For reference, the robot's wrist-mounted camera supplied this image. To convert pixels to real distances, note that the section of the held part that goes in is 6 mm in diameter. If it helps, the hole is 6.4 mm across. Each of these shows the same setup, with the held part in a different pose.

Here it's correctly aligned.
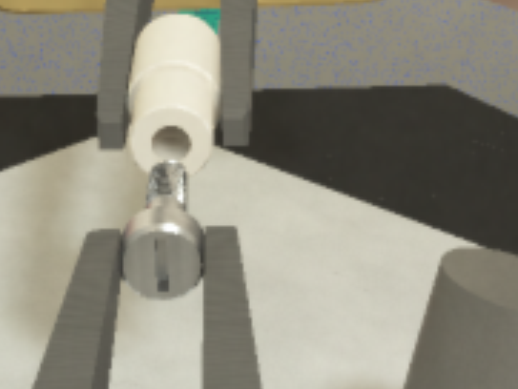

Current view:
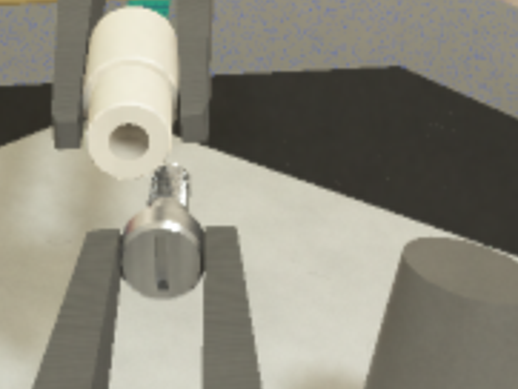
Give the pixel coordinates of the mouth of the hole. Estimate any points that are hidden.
[128, 142]
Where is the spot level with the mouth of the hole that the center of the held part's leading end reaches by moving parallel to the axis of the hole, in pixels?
[170, 157]

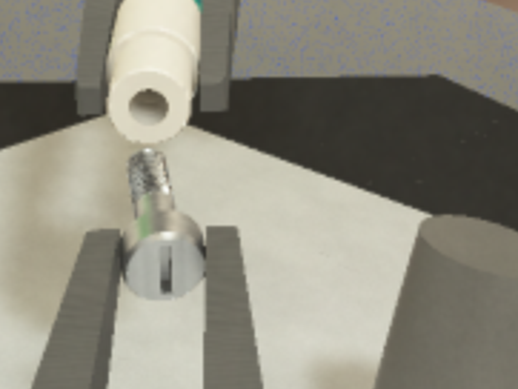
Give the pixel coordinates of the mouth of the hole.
[148, 107]
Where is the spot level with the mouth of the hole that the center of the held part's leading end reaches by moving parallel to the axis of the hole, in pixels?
[151, 123]

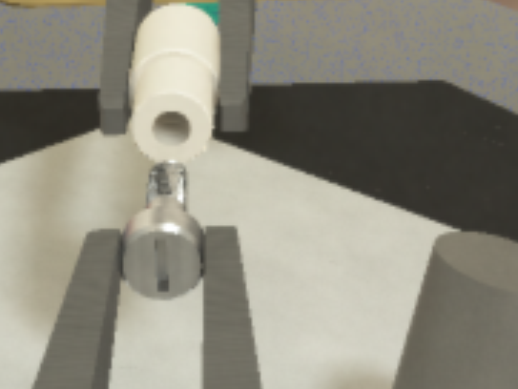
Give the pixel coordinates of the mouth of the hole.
[171, 128]
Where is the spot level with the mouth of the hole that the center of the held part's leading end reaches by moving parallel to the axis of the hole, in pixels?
[172, 128]

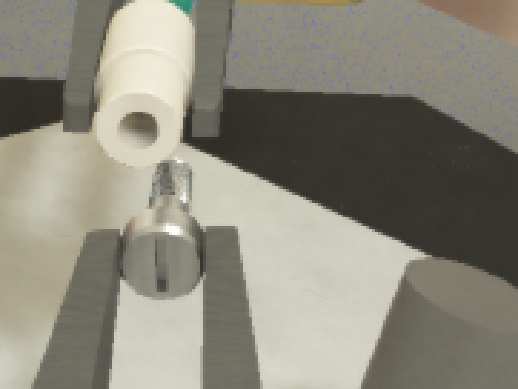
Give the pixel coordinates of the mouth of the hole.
[138, 130]
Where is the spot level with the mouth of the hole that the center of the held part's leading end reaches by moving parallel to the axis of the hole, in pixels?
[174, 156]

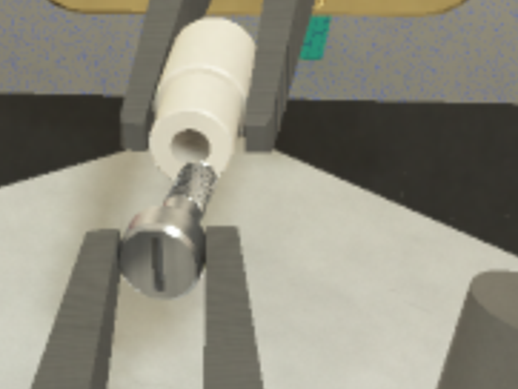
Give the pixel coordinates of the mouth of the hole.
[190, 147]
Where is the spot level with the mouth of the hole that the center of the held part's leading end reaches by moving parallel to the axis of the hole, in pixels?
[206, 147]

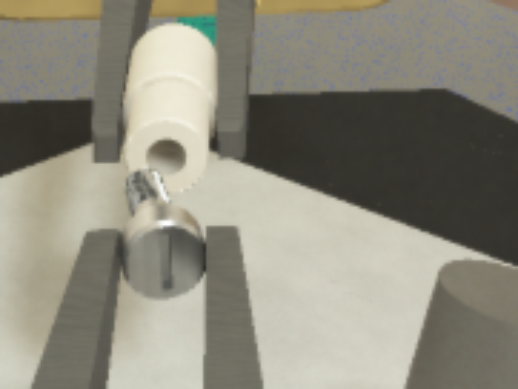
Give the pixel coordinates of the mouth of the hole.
[166, 157]
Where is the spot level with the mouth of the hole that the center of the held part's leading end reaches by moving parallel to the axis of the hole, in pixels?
[147, 156]

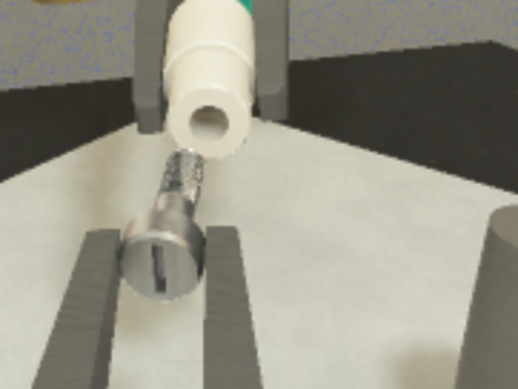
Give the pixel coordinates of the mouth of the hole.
[209, 123]
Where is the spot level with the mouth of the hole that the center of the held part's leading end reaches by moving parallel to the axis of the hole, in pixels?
[189, 125]
